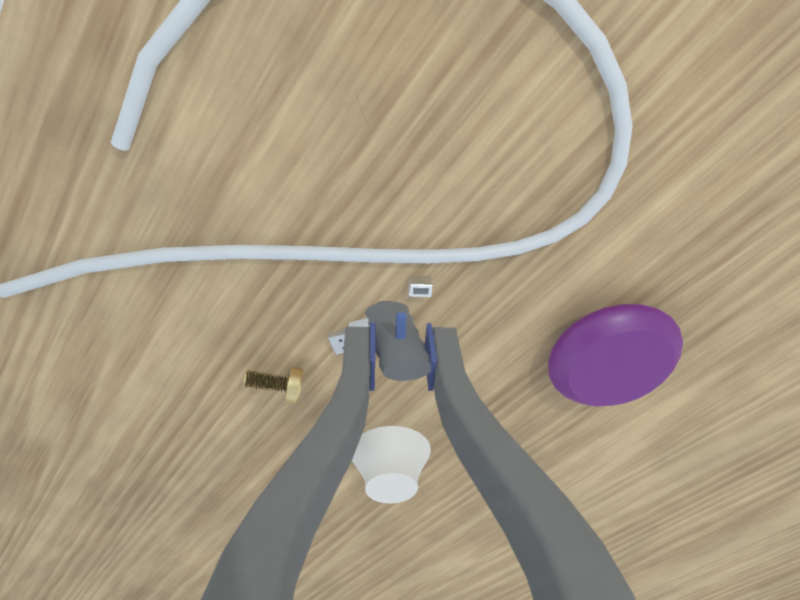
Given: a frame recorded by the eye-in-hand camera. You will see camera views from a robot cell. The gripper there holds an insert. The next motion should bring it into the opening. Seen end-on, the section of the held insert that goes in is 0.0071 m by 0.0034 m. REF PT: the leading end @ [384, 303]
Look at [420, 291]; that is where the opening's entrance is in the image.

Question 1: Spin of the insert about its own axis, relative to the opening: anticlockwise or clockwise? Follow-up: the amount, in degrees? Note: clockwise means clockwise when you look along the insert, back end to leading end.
2 degrees anticlockwise
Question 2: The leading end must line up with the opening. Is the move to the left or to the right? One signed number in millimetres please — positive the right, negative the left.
14.2
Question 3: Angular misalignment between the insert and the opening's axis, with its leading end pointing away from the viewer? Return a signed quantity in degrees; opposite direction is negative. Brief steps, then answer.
Leading end at [384, 303]
30 mm back along its center line: [402, 356]
If it were straight, that would be at [386, 371]
The difference has a component of 11.8 px toward the viewer
At about 2.79 px/mm, that's 11.8 / 2.79 = 4.2 mm
Its back end leans asin(4.2 / 30) = 8° that way, so its leading end points away from the viewer
Final answer: 8
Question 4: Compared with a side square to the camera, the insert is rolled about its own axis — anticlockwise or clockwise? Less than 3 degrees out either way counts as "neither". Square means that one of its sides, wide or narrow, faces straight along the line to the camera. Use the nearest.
Clockwise
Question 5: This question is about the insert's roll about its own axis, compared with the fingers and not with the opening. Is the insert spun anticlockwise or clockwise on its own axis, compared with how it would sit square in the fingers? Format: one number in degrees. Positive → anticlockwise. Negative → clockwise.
1
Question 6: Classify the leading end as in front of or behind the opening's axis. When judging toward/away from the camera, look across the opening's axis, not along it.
In front
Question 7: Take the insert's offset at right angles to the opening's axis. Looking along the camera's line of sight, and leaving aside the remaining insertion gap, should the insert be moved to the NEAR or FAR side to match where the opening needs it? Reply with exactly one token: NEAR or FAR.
FAR
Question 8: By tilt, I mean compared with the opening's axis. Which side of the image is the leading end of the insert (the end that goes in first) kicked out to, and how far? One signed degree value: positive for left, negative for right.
9°
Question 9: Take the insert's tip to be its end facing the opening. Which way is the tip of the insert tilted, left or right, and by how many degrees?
Left, 9 degrees
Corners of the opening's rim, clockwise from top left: [413, 287], [429, 288], [428, 294], [412, 294]
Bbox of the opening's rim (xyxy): [412, 287, 429, 294]
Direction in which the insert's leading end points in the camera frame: [-0.19, -0.45, 0.87]
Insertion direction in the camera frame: [-0.04, -0.59, 0.80]
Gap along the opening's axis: 65.0 mm
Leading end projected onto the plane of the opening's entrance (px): [381, 211]
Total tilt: 12 degrees
